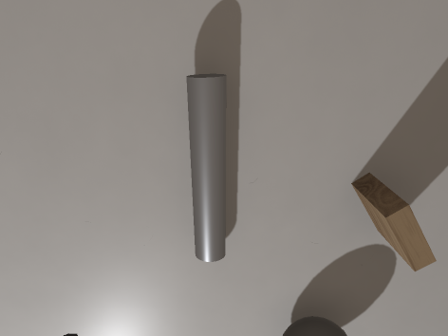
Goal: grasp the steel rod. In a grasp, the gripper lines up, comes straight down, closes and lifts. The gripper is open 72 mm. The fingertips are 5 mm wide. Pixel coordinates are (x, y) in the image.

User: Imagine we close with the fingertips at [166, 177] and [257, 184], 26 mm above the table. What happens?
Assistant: It slips out of the fingers as they lift.
